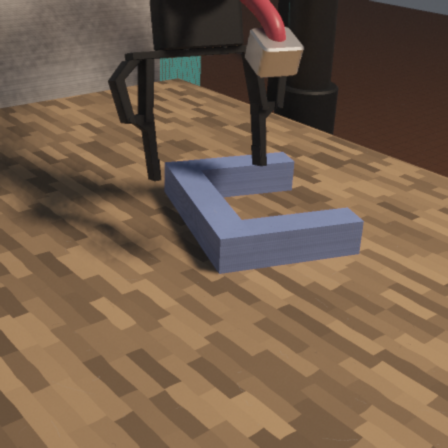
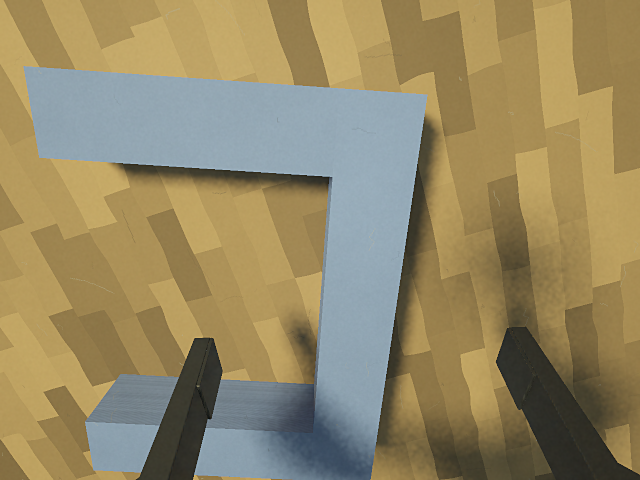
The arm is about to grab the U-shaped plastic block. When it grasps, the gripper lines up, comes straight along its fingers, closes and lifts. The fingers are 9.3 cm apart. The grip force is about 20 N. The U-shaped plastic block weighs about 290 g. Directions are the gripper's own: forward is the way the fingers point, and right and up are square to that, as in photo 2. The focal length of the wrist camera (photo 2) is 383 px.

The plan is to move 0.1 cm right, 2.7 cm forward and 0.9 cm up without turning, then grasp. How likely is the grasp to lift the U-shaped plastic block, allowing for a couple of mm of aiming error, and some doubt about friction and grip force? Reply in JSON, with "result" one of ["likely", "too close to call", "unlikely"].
{"result": "too close to call"}

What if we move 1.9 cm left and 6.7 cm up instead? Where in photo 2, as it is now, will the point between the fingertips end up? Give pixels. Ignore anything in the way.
[283, 159]

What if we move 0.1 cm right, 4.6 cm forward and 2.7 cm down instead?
[350, 309]

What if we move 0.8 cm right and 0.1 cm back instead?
[384, 352]

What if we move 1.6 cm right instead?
[406, 348]
